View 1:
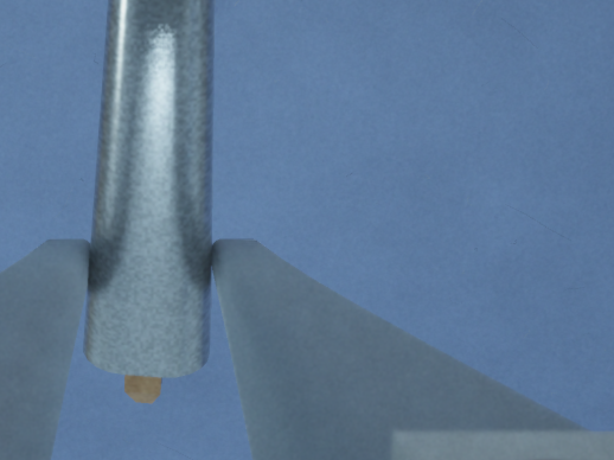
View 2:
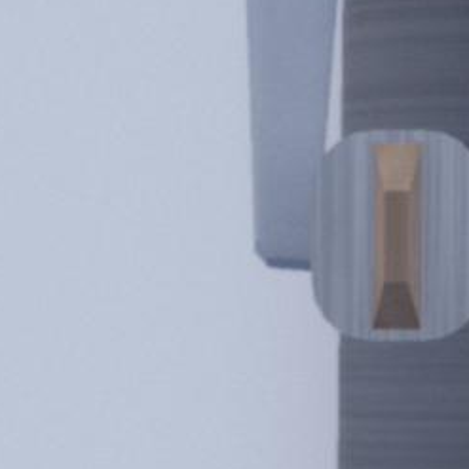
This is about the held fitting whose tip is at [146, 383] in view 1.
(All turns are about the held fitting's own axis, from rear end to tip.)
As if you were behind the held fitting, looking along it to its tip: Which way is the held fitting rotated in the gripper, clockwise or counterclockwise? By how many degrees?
Clockwise, 4 degrees
